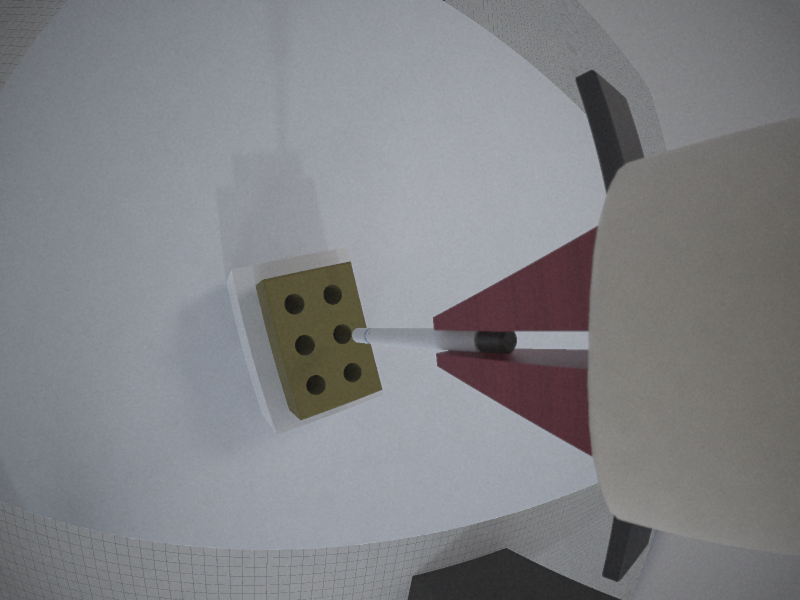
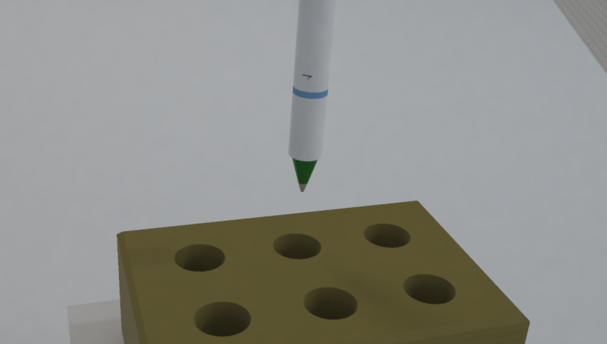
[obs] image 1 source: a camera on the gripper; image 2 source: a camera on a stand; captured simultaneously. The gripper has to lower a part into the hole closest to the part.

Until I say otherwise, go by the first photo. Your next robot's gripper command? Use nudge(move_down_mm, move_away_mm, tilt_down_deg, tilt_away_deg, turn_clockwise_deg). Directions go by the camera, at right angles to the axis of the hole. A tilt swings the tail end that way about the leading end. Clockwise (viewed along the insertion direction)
nudge(-0.3, 0.9, -1, 0, 0)
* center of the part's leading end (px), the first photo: (351, 334)
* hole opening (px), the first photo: (342, 334)
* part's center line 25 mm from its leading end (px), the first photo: (370, 335)
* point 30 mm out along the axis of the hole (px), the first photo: (362, 334)
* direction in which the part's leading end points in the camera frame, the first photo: [-0.52, 0.07, 0.85]
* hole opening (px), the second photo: (297, 246)
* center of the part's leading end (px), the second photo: (302, 191)
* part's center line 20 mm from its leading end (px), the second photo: (308, 117)
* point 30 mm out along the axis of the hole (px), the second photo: (304, 141)
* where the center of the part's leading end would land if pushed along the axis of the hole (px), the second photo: (298, 247)
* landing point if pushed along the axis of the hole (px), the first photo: (341, 334)
